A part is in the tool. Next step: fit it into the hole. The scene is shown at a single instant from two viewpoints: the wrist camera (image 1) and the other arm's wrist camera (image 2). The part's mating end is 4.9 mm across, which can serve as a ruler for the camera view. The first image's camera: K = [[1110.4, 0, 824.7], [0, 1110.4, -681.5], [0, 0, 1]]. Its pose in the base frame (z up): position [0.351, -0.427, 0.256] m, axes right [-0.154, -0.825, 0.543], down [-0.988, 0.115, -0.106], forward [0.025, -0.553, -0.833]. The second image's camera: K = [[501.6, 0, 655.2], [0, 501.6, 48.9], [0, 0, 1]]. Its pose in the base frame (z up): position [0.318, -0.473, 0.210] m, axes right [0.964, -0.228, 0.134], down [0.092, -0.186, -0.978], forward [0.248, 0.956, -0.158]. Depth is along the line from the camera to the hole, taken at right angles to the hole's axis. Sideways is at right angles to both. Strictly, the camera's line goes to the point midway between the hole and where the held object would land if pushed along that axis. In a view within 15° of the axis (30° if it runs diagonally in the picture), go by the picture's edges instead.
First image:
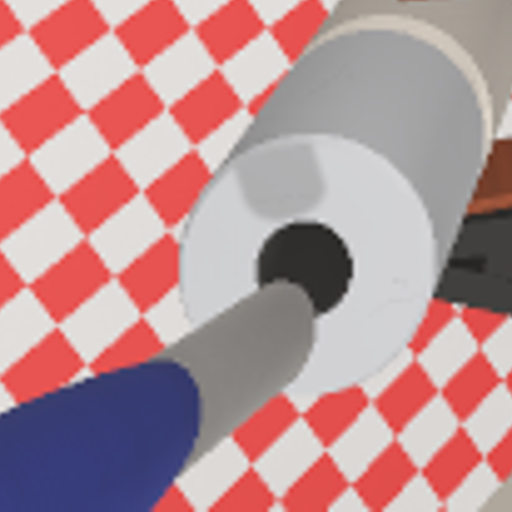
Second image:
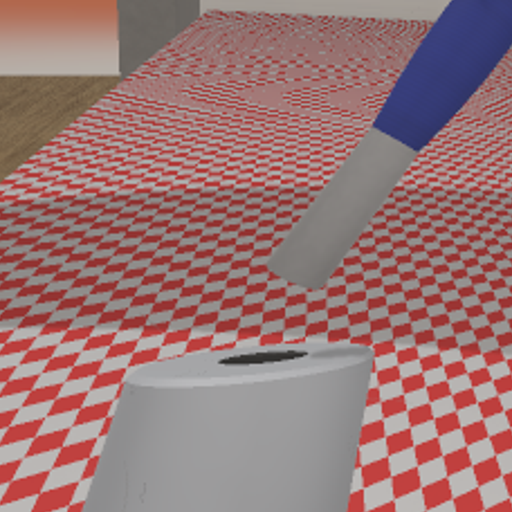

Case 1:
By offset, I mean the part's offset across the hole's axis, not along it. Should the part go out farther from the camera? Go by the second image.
Yes

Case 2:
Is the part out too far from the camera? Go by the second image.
No

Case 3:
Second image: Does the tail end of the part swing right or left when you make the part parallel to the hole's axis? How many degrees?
24° left

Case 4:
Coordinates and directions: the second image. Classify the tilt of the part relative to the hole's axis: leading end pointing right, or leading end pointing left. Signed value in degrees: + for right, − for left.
-24

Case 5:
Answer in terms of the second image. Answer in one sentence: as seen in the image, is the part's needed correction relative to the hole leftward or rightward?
Its needed correction is leftward.

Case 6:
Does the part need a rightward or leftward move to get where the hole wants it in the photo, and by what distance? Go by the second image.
Leftward, 0.6 mm
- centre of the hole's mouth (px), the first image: [304, 269]
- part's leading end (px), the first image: [274, 335]
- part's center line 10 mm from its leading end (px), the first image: [182, 403]
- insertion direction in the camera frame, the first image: [-0.02, 0.03, 1.00]
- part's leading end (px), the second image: [294, 276]
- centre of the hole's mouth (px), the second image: [265, 357]
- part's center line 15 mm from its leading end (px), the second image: [408, 122]
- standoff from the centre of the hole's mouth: 6.0 mm
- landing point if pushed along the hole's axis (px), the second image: [274, 359]
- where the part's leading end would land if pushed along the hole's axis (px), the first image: [320, 249]
